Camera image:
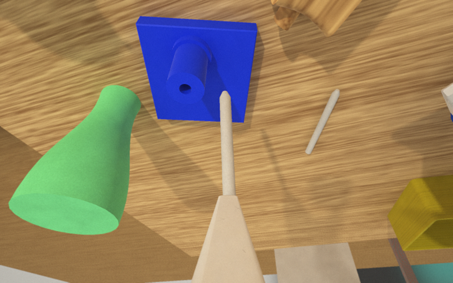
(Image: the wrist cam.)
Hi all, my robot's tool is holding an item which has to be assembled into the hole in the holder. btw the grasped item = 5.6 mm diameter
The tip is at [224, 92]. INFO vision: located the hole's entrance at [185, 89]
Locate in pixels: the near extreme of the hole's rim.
[185, 84]
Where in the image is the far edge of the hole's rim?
[185, 94]
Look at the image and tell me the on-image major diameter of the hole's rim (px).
13
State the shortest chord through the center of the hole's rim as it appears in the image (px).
10
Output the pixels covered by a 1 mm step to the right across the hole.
2.0
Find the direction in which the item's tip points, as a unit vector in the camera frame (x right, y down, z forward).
[-0.04, -0.92, 0.40]
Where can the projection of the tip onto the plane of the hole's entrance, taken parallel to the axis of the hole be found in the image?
[224, 90]
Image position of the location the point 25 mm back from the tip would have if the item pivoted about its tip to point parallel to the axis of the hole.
[224, 127]
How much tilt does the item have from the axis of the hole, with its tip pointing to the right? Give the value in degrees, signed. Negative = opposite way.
-5
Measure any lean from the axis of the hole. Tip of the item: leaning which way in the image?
Left
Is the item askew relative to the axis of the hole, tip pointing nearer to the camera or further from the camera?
nearer
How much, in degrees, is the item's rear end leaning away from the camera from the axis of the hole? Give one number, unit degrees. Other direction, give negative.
16
